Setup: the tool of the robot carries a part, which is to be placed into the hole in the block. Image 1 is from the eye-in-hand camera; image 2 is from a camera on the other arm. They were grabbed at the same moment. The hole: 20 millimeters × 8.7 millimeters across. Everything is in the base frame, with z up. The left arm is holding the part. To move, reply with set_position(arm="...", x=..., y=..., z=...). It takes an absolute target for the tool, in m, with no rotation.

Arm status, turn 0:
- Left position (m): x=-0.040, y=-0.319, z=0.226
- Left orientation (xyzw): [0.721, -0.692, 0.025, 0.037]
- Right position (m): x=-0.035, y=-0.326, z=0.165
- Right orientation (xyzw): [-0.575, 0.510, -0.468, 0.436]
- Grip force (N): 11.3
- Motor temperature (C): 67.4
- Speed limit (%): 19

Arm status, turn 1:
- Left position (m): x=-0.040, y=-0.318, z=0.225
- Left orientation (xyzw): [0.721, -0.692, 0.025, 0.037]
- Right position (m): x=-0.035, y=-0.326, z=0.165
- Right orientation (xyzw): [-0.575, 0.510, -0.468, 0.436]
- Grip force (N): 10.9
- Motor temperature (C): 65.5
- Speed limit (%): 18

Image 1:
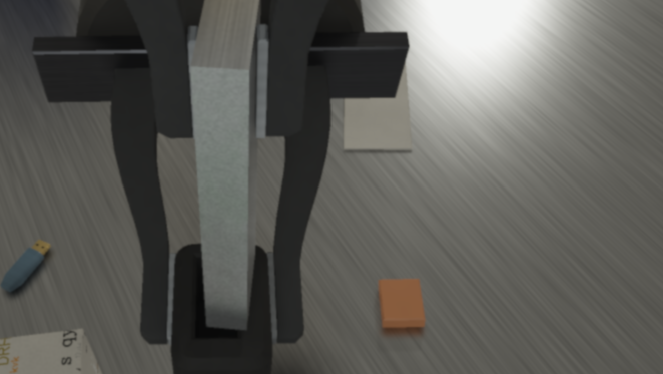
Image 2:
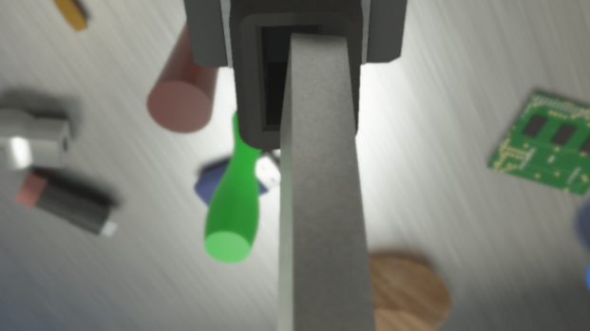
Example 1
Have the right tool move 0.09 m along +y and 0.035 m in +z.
set_position(arm="right", x=-0.035, y=-0.236, z=0.200)

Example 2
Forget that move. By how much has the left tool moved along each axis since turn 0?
x=0.000, y=0.001, z=-0.001

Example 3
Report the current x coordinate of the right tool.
-0.035
